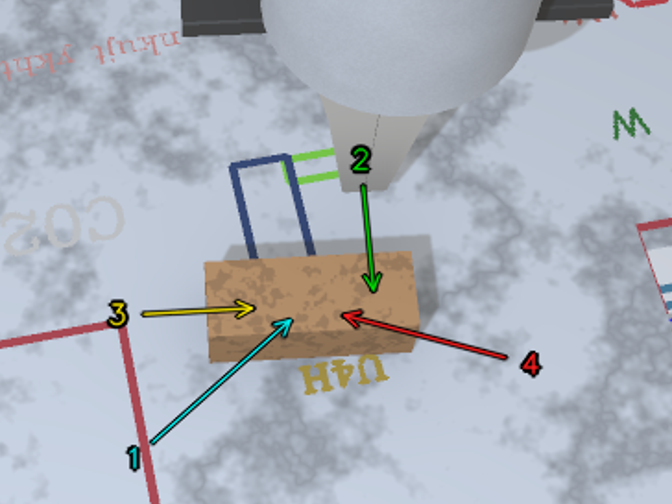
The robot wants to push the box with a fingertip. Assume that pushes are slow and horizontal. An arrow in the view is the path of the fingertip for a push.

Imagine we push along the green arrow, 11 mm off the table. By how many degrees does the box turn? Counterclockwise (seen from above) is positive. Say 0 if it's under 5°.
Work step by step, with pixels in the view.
The push goes from (363, 186) to (373, 289).
In the view, it goes mostly down.
The center of mass is at (309, 307).
The push's line passes right of the center of mass.
Pushing down, right of the center of mass, turns it clockwise.
Answer: -15
